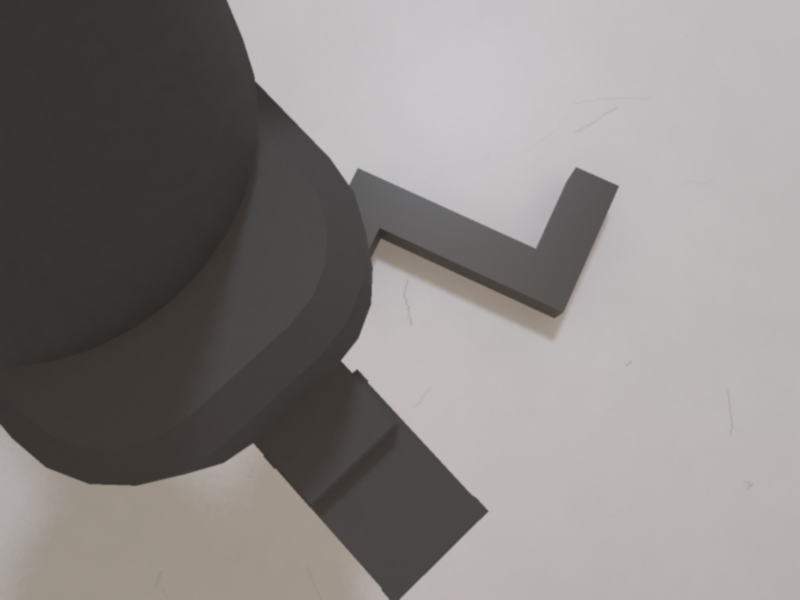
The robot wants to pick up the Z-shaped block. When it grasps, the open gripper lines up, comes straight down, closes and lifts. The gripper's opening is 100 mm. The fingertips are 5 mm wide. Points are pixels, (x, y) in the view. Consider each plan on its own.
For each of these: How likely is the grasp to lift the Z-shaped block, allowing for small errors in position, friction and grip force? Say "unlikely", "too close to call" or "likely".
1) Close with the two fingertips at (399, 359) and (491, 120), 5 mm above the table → likely
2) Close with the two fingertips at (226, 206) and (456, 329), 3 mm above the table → likely
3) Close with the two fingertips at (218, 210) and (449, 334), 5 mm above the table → likely
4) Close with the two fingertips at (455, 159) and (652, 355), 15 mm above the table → too close to call
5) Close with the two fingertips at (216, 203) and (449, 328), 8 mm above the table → likely
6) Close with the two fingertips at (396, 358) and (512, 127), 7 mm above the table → likely
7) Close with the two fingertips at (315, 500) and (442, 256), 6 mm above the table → unlikely
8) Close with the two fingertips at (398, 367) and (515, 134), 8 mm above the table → likely
